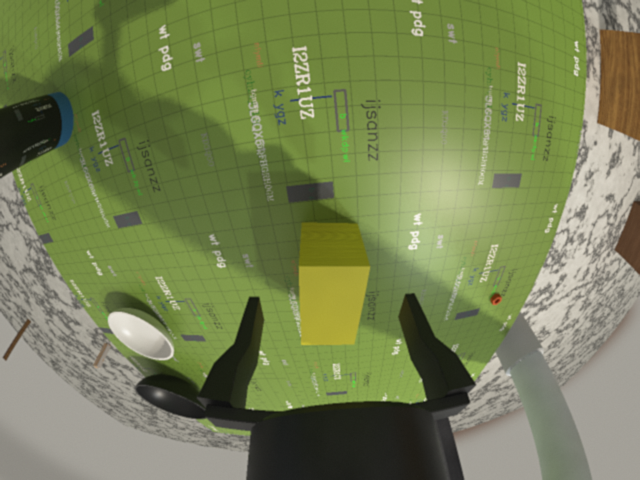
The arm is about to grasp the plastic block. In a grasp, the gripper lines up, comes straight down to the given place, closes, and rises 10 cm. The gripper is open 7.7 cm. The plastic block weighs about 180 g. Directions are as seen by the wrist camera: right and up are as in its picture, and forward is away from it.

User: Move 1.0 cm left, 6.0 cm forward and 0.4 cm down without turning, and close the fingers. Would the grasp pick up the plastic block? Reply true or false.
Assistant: true
